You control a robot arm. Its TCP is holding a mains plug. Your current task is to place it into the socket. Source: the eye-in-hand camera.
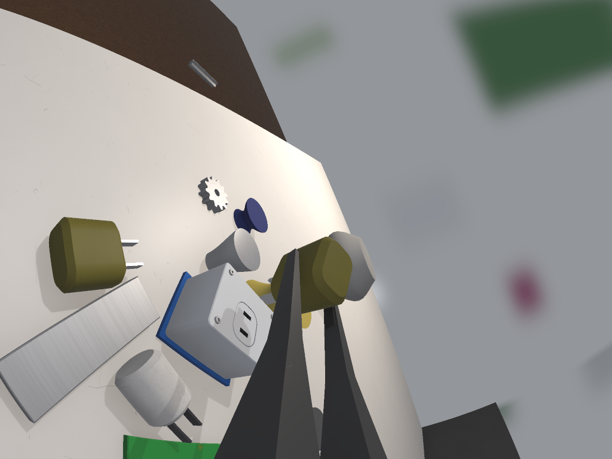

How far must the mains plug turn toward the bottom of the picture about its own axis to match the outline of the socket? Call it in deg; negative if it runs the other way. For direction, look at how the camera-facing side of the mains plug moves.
+3
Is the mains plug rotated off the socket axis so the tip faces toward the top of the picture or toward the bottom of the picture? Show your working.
Tip at [267, 291]
30 mm back along its center line: [306, 278]
If it were straight, that would be at [315, 275]
The difference has a component of 1.6 px toward the bottom of the picture
At about 1.95 px/mm, that's 1.6 / 1.95 = 0.8 mm
Its back end leans asin(0.8 / 30) = 2° that way, so its tip points toward the top of the picture
Answer: Up
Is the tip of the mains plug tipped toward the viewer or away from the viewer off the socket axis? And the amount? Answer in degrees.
20° away
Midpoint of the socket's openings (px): [245, 324]
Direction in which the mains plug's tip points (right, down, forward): [-0.73, 0.35, 0.58]
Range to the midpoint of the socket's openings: 17.5 cm
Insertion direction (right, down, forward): [-0.89, 0.37, 0.27]
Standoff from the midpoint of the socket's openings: 21.3 mm
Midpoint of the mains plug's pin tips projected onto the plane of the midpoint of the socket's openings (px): [237, 301]
